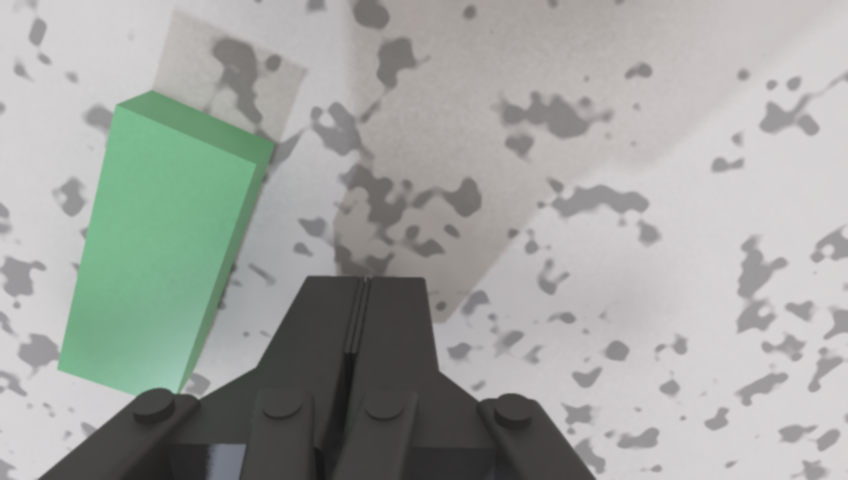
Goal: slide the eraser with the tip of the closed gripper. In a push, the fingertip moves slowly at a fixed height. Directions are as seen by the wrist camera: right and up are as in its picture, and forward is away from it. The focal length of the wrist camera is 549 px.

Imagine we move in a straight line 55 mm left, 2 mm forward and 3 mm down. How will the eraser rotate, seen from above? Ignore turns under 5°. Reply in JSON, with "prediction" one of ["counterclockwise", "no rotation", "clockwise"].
{"prediction": "clockwise"}

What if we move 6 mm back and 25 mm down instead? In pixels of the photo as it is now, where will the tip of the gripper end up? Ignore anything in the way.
(363, 477)

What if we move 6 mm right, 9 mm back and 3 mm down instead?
(395, 355)

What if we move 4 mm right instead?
(390, 328)

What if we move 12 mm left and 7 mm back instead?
(293, 334)

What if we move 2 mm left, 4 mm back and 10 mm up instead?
(355, 277)
